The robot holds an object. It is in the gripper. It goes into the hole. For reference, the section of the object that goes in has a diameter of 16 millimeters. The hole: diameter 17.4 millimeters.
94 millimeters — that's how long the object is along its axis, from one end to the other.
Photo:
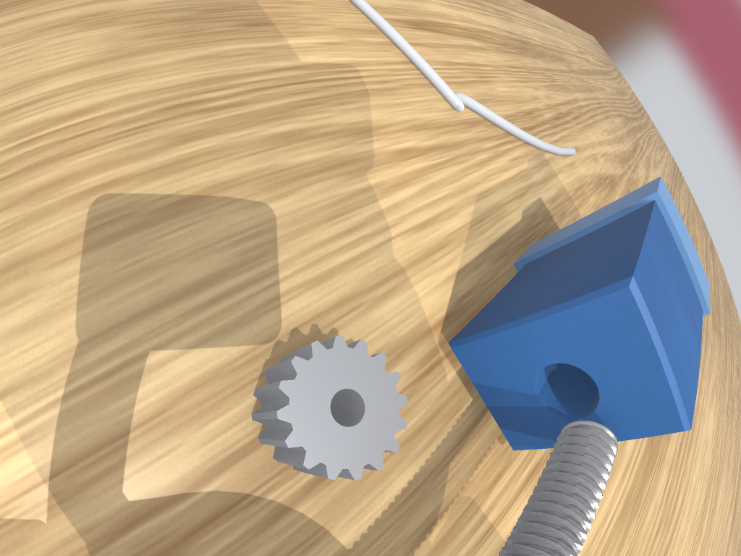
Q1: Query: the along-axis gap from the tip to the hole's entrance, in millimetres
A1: 4.1 mm
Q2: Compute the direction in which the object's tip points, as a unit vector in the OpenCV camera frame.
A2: [0.61, -0.47, 0.64]
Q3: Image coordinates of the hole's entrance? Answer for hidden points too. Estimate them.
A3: [566, 392]
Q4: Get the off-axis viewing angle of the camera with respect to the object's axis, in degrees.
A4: 51 degrees
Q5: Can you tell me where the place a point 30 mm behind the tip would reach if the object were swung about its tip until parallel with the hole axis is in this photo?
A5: [536, 540]
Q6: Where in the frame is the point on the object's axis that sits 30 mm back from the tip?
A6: [544, 546]
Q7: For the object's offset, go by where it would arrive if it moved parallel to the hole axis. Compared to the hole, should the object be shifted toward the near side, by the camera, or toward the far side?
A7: Toward the near side, 7.6 mm.
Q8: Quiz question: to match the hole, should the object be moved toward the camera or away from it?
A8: Toward it
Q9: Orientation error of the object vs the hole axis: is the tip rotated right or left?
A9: left
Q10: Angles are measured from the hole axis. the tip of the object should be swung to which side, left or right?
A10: right
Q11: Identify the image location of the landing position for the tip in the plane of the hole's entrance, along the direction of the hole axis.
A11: [594, 429]
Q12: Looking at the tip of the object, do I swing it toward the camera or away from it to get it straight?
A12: Away
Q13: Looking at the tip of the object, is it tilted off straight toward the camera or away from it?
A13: Toward
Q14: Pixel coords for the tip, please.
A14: [589, 440]
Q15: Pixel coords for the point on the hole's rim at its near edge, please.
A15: [576, 367]
